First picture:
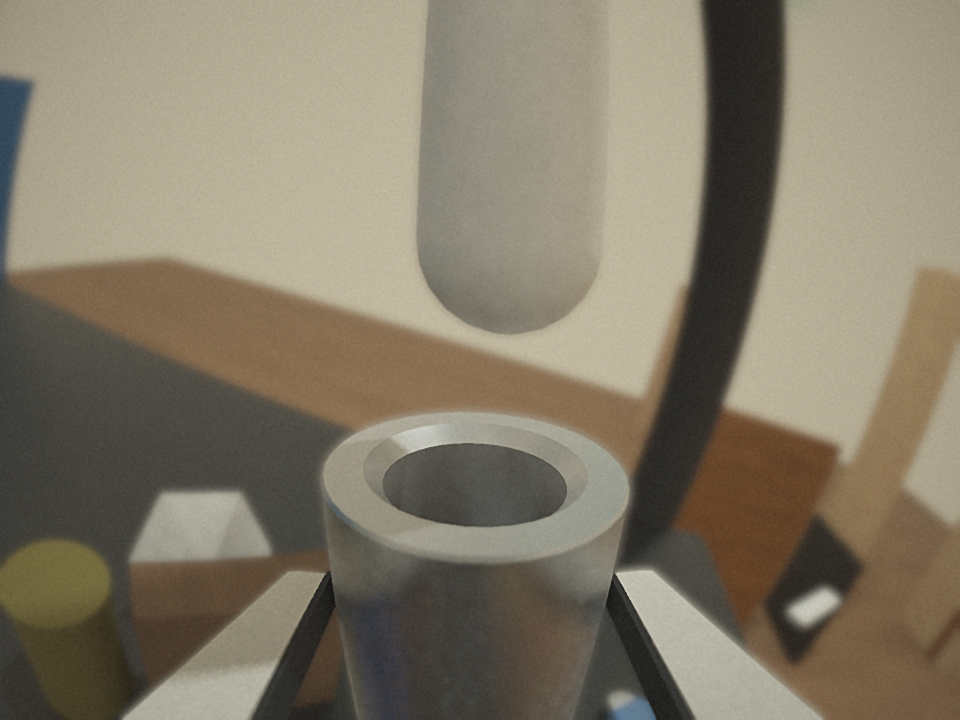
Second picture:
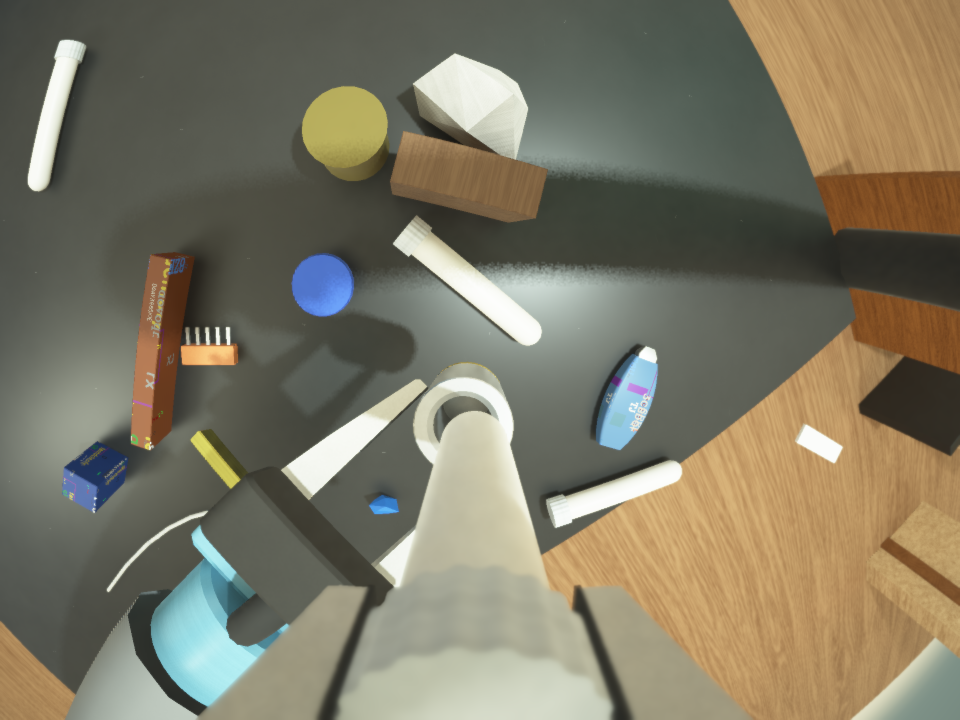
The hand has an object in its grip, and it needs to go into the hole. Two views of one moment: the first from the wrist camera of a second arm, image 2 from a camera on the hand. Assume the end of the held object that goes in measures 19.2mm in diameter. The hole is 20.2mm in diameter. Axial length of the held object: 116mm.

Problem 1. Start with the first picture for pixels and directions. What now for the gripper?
Move the object 2 mm to the left and 3 mm toward the viewer. Then push it straight in.
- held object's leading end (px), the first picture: (505, 331)
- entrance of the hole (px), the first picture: (475, 464)
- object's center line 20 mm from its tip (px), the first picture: (514, 139)
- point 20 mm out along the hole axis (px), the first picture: (484, 276)
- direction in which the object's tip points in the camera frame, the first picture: [-0.04, 0.96, 0.26]
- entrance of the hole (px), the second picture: (463, 427)
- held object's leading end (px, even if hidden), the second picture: (474, 436)
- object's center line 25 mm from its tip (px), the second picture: (474, 459)
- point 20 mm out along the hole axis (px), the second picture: (461, 441)
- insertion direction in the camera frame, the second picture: [0.00, -0.09, 1.00]
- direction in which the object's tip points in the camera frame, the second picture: [0.00, -0.09, 1.00]
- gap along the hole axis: 14 mm
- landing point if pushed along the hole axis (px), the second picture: (474, 426)
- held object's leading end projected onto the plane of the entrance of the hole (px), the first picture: (497, 454)

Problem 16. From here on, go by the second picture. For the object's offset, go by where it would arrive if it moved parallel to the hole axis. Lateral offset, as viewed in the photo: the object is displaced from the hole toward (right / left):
Right
